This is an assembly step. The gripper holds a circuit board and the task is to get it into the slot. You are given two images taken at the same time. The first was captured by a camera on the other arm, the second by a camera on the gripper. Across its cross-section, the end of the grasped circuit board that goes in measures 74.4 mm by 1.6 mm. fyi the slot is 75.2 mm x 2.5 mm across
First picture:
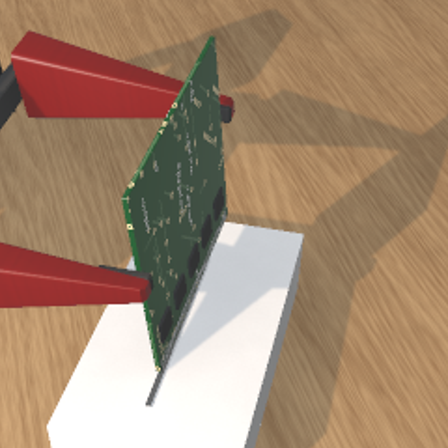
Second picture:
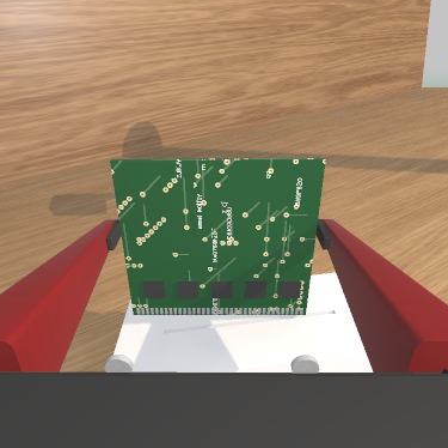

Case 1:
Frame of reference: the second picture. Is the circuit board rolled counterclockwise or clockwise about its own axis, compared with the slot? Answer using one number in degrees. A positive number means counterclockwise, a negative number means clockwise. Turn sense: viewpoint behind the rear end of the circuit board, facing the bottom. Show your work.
Across its bottom, its midline runs from (137, 313) to (301, 313)
Matched to the slot, that would run from (136, 316) to (300, 311)
So it's rolled about 3° clockwise
Answer: -3
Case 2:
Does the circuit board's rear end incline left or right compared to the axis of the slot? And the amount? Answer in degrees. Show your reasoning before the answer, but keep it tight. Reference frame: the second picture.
Bottom at (219, 313)
50 mm back along its center line: (218, 208)
If it were straight, that would be at (203, 206)
The difference has a component of 14.1 px right
At about 2.68 px/mm, that's 14.1 / 2.68 = 5.3 mm
Its rear end leans asin(5.3 / 50) = 6° that way, so its bottom points left
Answer: 6° right
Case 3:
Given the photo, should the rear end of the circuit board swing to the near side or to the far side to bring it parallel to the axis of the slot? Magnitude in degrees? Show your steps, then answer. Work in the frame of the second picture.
Bottom at (219, 313)
50 mm back along its center line: (218, 208)
If it were straight, that would be at (203, 206)
The difference has a component of 2.8 px to the near side
At about 0.94 px/mm, that's 2.8 / 0.94 = 3.0 mm
Its rear end leans asin(3.0 / 50) = 3° that way, so its bottom points to the far side
Answer: 3° to the far side
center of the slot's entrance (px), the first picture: (182, 322)
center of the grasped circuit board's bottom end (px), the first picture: (194, 287)
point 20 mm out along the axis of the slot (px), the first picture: (181, 275)
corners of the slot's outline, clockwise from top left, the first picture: (205, 254), (212, 255), (153, 405), (145, 403)
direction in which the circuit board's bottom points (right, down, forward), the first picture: [0.08, 0.61, 0.79]
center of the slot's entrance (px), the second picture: (248, 321)
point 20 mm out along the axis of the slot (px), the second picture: (244, 283)
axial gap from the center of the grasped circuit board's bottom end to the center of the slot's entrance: 5.2 mm
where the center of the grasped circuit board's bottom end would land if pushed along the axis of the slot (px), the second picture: (220, 323)
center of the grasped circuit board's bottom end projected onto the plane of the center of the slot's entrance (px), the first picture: (194, 299)
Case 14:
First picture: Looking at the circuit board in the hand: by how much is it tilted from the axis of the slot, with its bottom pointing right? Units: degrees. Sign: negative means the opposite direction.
5
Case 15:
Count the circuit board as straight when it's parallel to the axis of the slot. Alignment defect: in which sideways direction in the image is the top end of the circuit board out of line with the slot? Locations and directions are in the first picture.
Left
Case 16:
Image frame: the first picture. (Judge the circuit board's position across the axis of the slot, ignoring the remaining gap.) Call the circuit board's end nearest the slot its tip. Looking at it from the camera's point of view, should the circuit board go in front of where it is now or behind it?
front
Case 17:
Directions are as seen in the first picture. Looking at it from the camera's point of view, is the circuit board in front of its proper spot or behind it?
behind
